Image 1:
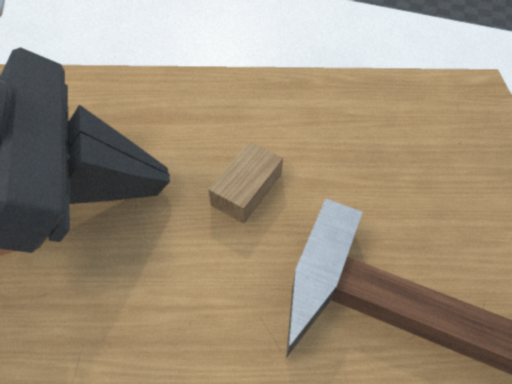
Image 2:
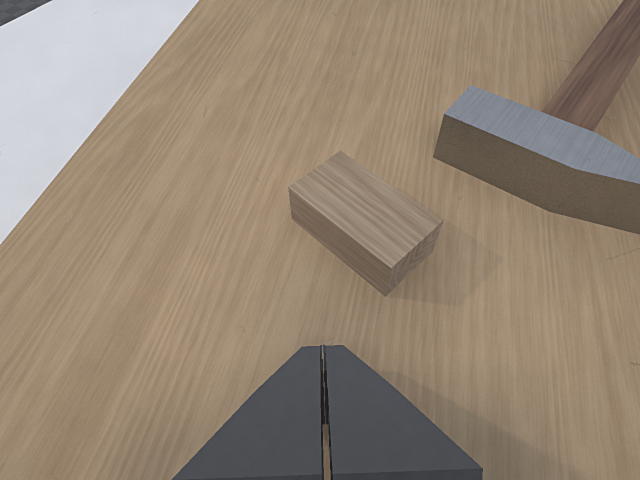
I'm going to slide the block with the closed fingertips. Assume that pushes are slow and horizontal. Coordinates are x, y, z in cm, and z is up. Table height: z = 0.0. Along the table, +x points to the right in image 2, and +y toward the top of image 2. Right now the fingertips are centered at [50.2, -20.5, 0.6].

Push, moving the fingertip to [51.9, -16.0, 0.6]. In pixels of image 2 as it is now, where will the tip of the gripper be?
[371, 244]

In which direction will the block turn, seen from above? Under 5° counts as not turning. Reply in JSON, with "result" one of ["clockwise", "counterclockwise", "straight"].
{"result": "counterclockwise"}

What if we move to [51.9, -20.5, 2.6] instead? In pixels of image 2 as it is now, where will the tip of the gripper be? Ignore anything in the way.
[386, 341]
